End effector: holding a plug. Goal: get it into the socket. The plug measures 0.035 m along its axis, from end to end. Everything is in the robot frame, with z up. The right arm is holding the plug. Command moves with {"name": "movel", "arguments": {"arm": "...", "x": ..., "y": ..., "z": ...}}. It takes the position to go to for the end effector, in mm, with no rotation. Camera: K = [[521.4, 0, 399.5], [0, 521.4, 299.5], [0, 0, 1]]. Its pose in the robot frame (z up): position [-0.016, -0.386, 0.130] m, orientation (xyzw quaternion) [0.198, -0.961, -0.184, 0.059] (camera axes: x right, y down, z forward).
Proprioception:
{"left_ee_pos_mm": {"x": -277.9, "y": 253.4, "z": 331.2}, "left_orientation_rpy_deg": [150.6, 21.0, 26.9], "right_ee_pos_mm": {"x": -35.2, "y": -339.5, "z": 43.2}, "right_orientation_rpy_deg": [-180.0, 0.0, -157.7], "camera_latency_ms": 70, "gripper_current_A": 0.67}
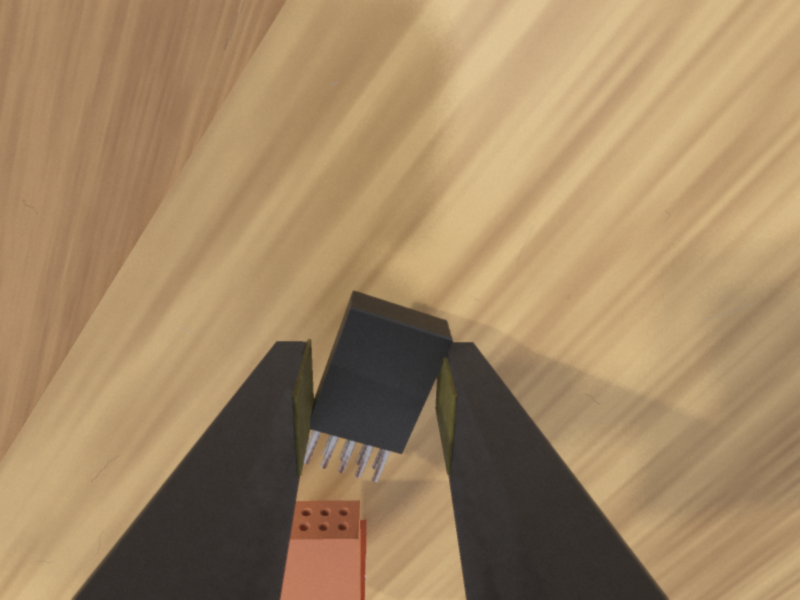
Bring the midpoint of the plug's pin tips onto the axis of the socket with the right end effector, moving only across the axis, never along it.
{"name": "movel", "arguments": {"arm": "right", "x": -29.5, "y": -337.2, "z": 52.4}}
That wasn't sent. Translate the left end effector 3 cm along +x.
{"name": "movel", "arguments": {"arm": "left", "x": -247.9, "y": 253.4, "z": 331.2}}
